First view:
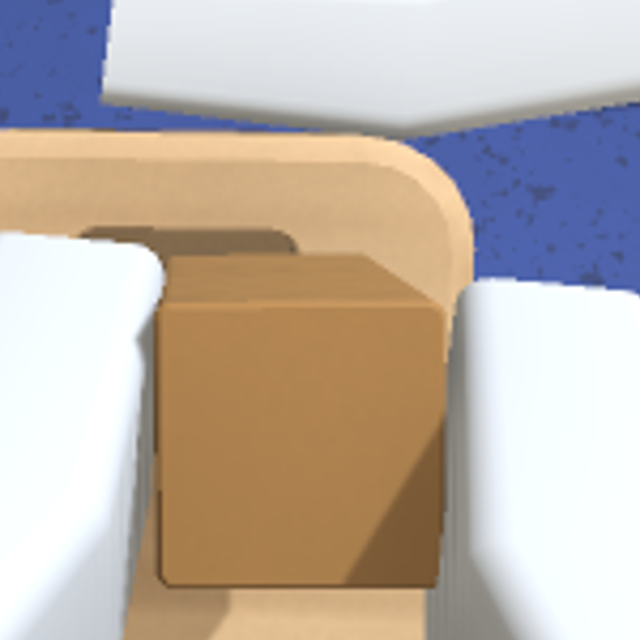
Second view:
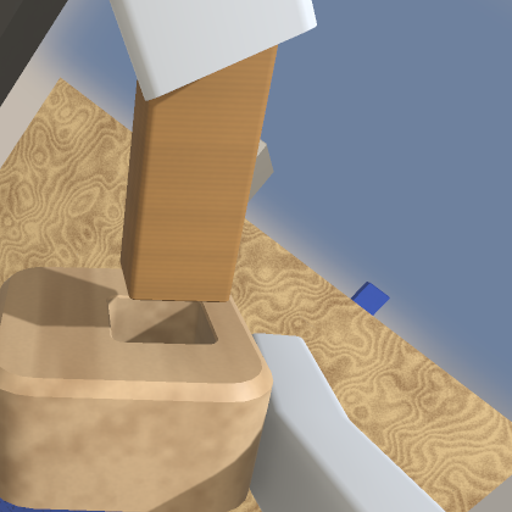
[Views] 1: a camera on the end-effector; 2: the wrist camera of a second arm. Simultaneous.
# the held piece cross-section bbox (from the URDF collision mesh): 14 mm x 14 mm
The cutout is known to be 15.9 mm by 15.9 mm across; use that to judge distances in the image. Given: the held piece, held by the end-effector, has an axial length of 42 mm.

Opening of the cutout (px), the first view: (182, 343)
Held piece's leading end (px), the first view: (267, 357)
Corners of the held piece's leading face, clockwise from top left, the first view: (162, 255), (371, 252), (372, 460), (164, 461)
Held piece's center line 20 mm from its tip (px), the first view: (280, 392)
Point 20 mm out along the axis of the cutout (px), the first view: (177, 378)
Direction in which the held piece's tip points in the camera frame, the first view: [0.07, -0.07, 1.00]
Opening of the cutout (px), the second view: (158, 318)
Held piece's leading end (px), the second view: (171, 280)
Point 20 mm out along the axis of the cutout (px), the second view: (172, 197)
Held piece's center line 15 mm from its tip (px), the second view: (185, 180)
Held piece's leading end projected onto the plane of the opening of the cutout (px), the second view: (164, 335)
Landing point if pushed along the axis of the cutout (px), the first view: (264, 342)
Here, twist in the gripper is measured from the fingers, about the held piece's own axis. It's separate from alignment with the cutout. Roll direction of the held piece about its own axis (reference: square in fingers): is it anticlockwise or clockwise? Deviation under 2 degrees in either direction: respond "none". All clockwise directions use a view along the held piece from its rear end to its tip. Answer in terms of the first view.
Anticlockwise
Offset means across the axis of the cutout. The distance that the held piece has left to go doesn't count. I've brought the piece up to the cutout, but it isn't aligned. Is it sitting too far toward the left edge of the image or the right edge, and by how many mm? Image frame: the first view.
The right edge, 5.8 mm
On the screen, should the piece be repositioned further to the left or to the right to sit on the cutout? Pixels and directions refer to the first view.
It should be repositioned further to the left.
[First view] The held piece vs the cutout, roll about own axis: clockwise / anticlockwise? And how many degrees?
1.7 degrees anticlockwise
